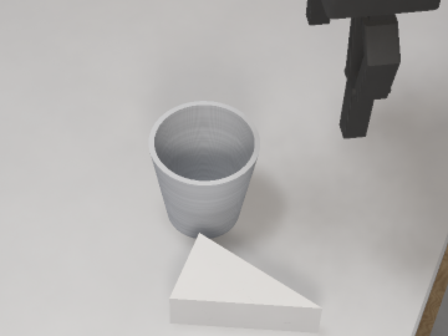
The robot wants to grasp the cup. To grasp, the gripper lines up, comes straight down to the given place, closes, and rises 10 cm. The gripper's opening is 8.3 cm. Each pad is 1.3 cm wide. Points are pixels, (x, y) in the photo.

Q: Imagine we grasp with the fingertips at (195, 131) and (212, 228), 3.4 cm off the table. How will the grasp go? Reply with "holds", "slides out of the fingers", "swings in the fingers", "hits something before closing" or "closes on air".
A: holds
